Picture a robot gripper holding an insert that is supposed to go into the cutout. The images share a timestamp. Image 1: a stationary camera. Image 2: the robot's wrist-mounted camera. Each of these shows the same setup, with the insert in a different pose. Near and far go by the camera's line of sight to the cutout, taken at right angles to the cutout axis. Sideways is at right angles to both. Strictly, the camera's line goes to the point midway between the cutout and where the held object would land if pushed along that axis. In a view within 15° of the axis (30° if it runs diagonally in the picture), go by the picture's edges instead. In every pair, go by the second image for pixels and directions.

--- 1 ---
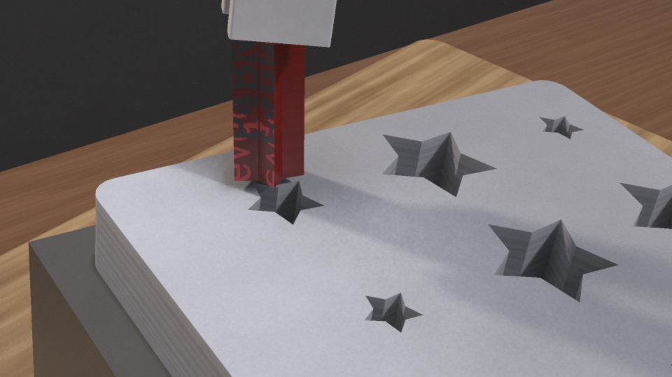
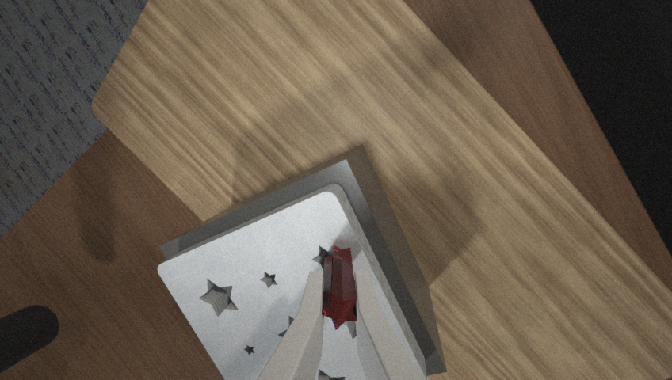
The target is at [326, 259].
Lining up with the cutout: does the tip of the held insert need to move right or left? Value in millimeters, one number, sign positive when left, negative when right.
+7

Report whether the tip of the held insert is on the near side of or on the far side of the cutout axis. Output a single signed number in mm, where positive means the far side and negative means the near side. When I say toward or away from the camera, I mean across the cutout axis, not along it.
-7

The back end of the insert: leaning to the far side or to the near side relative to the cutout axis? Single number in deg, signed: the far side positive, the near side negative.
-8

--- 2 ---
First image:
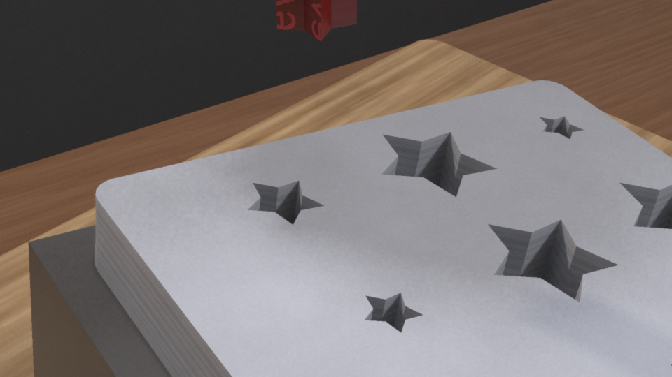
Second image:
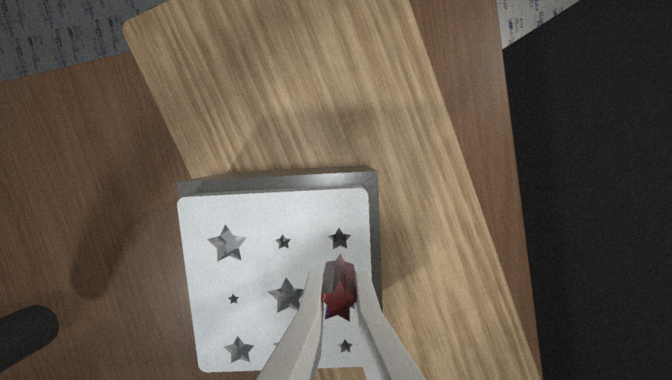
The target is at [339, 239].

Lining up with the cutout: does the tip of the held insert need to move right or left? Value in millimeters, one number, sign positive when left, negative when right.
0

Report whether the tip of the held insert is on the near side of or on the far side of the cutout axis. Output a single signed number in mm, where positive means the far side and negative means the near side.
+3

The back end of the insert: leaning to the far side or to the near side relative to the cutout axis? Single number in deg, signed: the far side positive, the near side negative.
-8

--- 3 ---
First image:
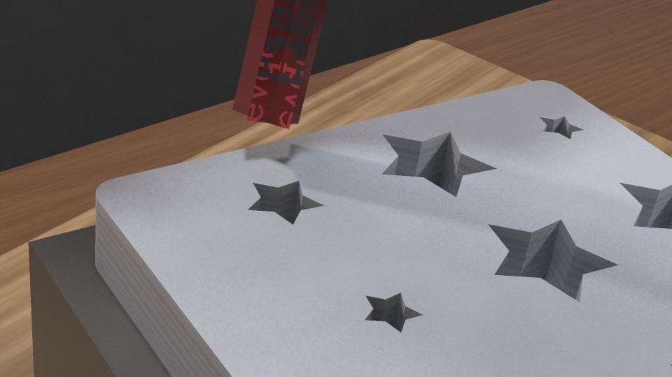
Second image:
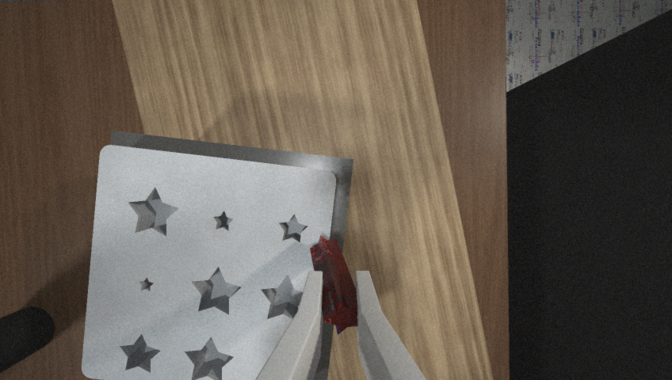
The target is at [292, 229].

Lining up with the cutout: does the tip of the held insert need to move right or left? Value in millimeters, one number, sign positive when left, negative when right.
+22

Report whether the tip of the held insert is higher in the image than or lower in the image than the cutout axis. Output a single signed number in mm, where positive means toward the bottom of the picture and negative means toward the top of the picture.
+10

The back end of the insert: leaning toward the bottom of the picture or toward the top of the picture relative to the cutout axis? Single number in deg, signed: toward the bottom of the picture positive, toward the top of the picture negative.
+18

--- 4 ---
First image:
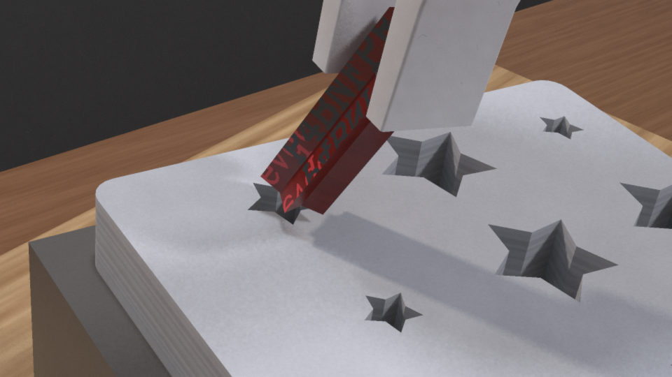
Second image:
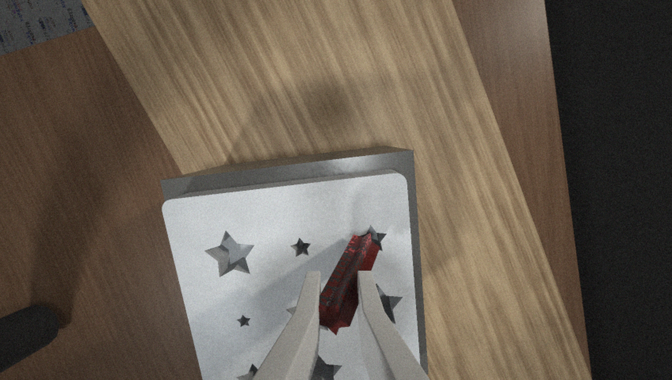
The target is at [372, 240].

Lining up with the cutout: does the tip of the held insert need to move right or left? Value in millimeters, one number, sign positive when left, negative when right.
-5

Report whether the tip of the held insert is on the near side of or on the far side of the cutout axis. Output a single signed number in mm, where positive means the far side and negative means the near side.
-2

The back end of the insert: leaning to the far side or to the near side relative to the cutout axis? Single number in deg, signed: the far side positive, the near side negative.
+9
